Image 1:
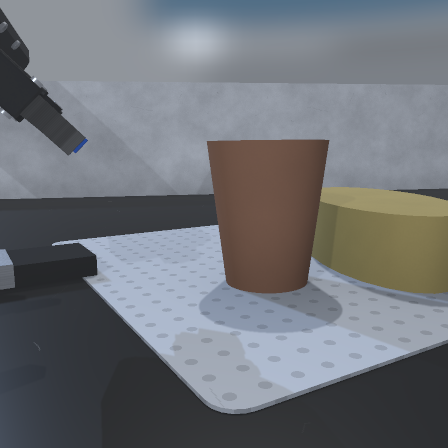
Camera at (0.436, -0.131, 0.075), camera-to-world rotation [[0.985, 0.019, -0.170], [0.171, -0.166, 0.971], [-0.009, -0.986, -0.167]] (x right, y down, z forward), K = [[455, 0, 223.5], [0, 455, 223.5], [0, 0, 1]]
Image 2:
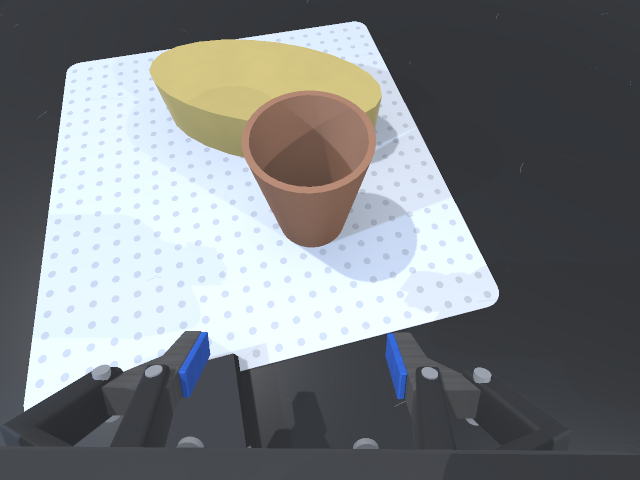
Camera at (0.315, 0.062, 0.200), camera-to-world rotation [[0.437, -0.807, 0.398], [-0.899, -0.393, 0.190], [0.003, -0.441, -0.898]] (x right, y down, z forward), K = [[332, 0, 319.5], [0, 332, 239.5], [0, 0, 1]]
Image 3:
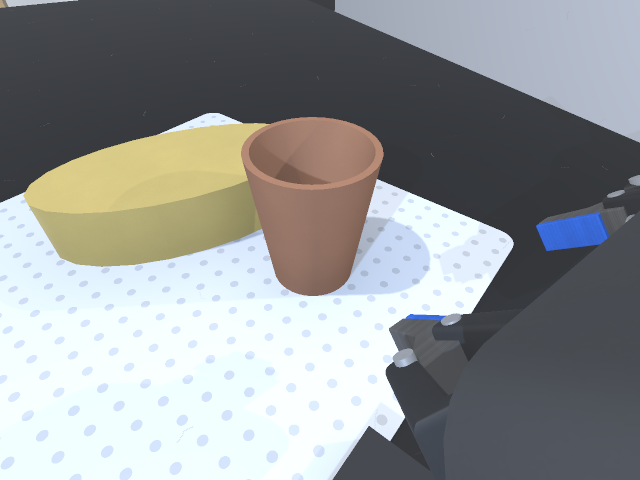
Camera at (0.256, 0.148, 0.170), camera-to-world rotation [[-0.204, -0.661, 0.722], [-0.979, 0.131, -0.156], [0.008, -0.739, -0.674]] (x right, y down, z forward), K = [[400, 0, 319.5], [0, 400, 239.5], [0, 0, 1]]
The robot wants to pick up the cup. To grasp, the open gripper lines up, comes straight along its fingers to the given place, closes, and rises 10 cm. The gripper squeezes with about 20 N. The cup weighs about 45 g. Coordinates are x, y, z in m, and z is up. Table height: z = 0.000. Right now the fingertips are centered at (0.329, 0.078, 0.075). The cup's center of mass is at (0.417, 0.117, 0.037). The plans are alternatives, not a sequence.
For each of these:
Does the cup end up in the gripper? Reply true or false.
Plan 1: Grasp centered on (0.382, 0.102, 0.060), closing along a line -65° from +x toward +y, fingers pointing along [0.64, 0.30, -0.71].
false
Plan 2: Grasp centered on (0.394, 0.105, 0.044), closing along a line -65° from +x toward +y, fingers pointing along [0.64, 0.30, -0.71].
false
